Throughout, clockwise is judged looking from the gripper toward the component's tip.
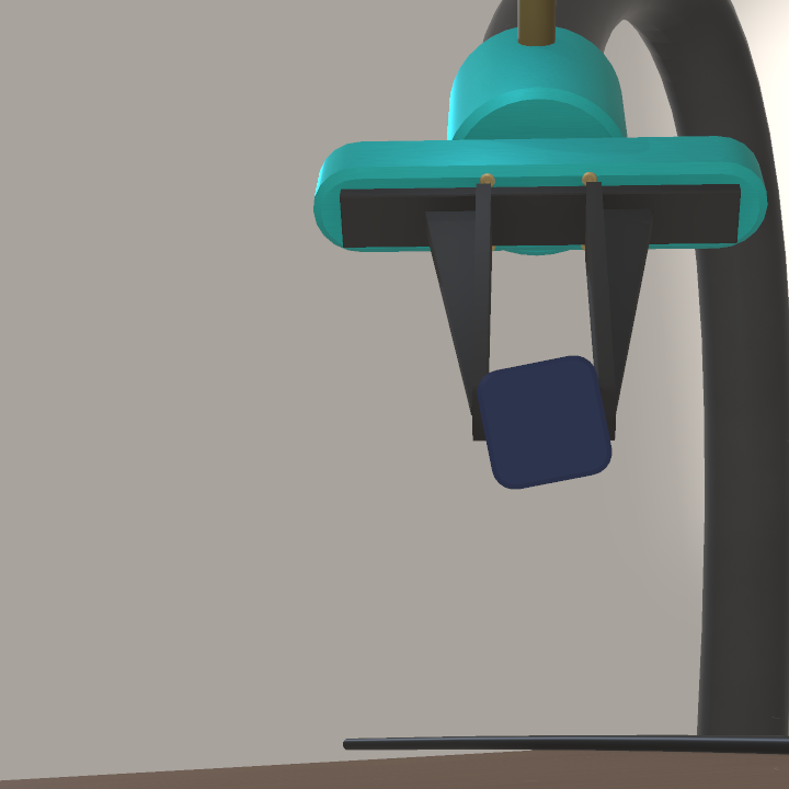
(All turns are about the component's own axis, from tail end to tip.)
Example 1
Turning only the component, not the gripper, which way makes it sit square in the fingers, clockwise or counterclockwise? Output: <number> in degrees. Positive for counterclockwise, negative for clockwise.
11
